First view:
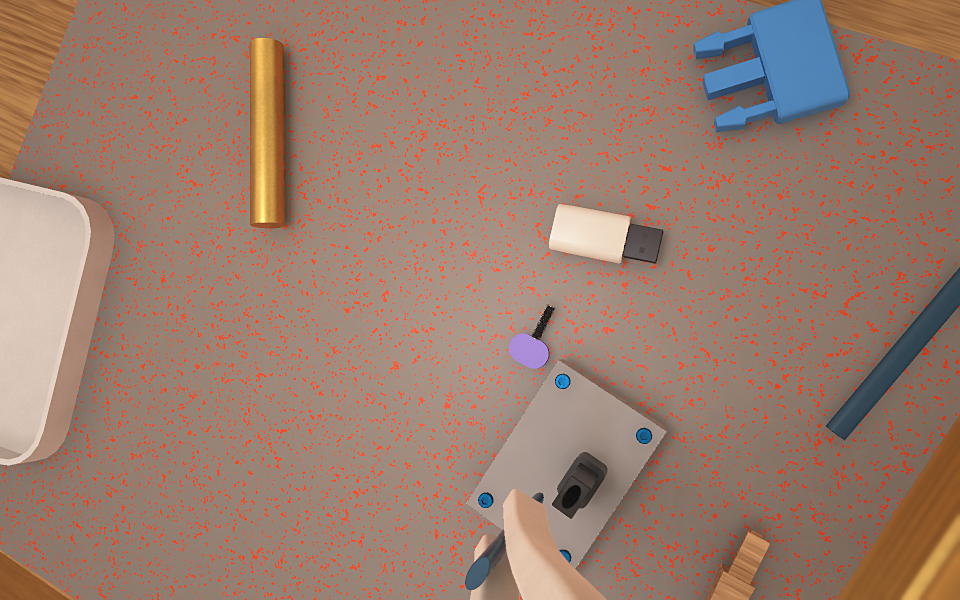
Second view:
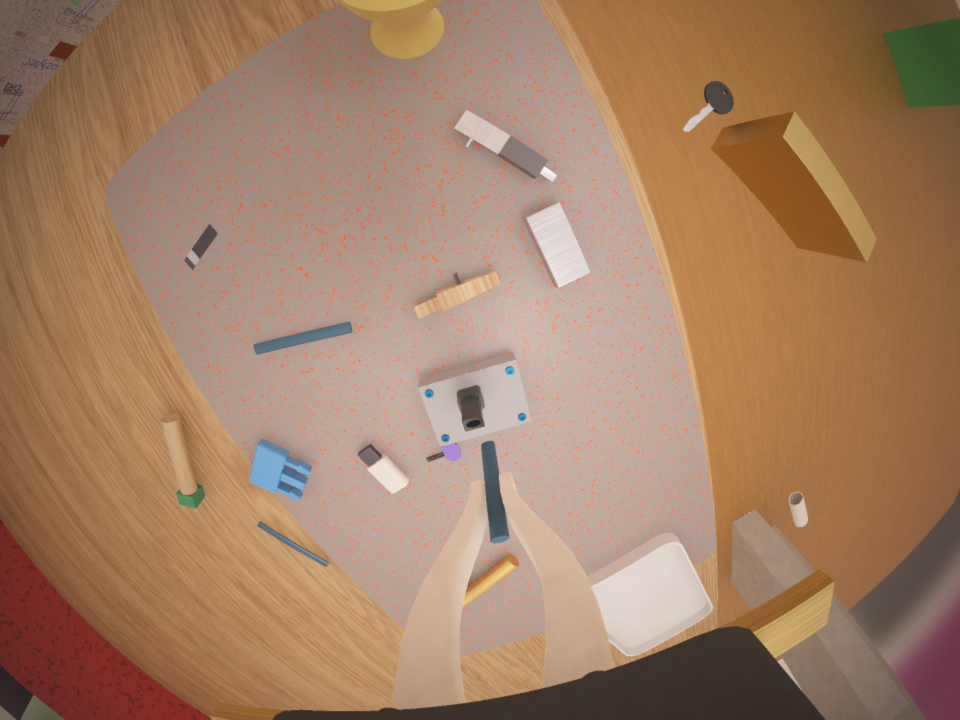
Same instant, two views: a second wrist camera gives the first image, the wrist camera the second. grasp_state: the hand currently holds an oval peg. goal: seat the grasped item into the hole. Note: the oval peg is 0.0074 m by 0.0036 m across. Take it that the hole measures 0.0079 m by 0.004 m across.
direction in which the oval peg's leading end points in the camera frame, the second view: [-0.04, -0.33, 0.94]
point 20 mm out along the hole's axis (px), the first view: [561, 511]
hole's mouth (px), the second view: [473, 424]
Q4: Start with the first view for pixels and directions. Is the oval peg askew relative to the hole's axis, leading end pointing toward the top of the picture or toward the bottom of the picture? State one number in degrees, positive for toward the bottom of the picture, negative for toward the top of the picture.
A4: +1
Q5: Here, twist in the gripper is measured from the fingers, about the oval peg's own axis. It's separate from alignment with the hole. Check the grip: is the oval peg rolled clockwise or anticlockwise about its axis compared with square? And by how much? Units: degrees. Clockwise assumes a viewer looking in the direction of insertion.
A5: 0°
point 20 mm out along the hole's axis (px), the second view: [475, 443]
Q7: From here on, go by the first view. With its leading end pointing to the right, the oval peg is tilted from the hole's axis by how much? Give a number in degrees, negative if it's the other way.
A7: -1
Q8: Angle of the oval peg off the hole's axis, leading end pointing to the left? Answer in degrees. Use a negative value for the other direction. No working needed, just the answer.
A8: +1
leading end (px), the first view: [535, 503]
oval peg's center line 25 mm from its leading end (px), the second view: [491, 471]
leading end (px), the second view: [487, 443]
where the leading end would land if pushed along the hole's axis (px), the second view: [485, 432]
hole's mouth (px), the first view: [571, 497]
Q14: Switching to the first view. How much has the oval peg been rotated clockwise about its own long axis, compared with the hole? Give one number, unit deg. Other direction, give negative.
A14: -1
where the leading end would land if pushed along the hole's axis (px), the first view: [541, 495]
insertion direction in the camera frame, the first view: [0.25, 0.07, 0.97]
